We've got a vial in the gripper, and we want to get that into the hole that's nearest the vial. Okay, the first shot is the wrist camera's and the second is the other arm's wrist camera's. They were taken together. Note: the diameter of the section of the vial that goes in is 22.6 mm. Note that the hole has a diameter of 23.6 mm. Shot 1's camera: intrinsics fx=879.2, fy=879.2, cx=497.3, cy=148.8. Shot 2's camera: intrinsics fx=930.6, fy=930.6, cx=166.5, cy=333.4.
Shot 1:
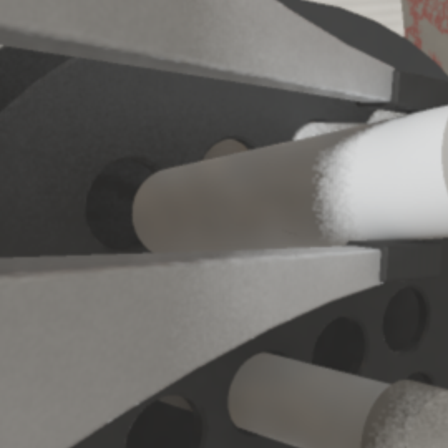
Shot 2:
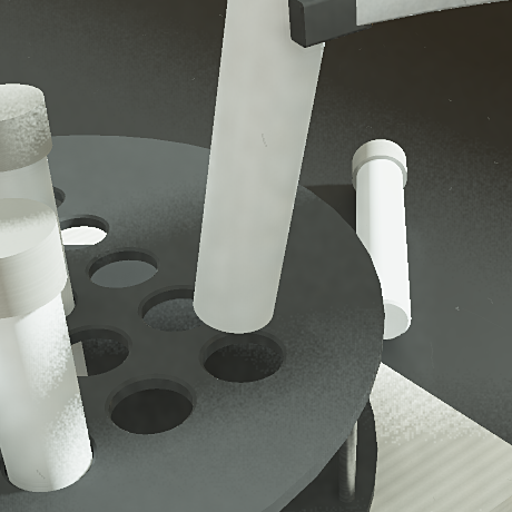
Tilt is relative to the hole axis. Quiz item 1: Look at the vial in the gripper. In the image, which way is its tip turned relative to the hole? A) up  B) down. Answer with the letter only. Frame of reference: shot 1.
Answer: B
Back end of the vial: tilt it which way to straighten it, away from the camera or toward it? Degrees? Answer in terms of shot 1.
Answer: Away from the camera, 8°
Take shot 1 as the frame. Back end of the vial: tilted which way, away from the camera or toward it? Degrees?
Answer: Toward the camera, 8°
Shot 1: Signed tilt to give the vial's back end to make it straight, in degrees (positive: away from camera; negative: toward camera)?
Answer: +8°
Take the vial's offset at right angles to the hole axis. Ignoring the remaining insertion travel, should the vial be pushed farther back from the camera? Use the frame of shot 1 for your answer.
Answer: No.
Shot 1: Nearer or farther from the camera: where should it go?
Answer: nearer
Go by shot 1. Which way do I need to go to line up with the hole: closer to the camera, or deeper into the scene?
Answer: Closer to the camera.
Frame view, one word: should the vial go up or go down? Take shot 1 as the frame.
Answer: up
